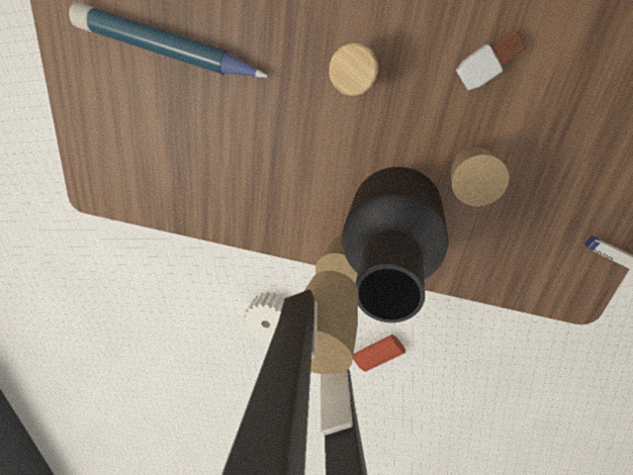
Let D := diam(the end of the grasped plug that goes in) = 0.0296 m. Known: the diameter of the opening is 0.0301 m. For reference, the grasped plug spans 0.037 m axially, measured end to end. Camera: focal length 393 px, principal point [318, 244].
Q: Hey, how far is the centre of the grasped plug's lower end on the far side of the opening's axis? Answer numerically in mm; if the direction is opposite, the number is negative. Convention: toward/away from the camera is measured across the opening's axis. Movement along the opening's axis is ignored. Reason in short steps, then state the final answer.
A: Leading end at [334, 288], opening at [388, 295]
Gap along the axis ≈ 7.3 mm
Pushed straight in, it lands at [336, 279]
Its miss has a component of 4.3 px towards the camera
Scale that way ≈ 1.69 px/mm
Offset = 4.3 / 1.69 = 2.5 mm
=> -2.5
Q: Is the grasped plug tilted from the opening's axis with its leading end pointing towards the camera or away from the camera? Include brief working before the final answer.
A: Leading end at [334, 288]
30 mm back along its center line: [319, 339]
If it were straight, that would be at [321, 327]
The difference has a component of 13.2 px away from the camera
At about 1.84 px/mm, that's 13.2 / 1.84 = 7.2 mm
Its rear end leans asin(7.2 / 30) = 14° that way, so its leading end points towards the camera
=> towards
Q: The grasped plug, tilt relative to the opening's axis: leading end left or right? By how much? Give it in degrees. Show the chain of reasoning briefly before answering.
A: Leading end at [334, 288]
30 mm back along its center line: [319, 339]
If it were straight, that would be at [321, 327]
The difference has a component of 1.1 px left
At about 2.38 px/mm, that's 1.1 / 2.38 = 0.5 mm
Its rear end leans asin(0.5 / 30) = 1° that way, so its leading end points right
=> 1° right
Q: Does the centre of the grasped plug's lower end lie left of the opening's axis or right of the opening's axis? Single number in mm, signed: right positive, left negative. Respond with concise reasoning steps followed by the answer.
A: Leading end at [334, 288], opening at [388, 295]
Gap along the axis ≈ 7.3 mm
Pushed straight in, it lands at [336, 279]
Its miss has a component of 54.3 px left
Scale that way ≈ 2.05 px/mm
Offset = 54.3 / 2.05 = 26.5 mm
=> -26.5
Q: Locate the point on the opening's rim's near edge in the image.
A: [395, 269]
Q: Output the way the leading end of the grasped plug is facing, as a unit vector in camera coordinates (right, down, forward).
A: [0.24, -0.65, 0.73]
